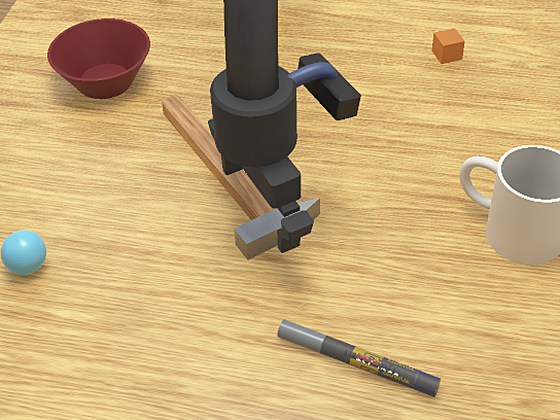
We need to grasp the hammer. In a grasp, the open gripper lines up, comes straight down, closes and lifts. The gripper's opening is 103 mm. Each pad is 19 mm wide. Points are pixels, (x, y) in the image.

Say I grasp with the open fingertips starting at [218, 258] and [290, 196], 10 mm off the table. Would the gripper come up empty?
No.
